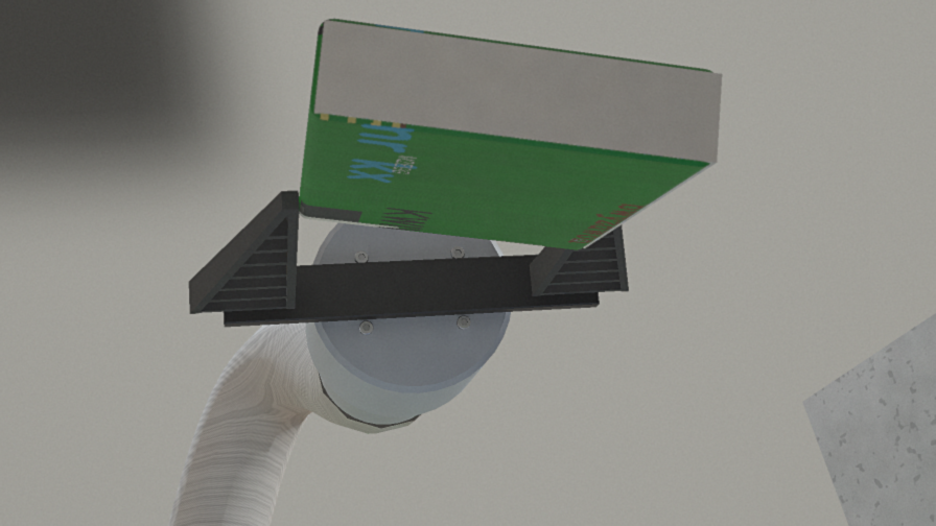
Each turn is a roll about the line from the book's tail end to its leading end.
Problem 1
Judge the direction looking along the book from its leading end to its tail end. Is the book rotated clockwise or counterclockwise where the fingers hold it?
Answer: clockwise
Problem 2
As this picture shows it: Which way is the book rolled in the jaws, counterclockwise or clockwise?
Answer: clockwise
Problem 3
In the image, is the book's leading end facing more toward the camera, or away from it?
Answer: toward
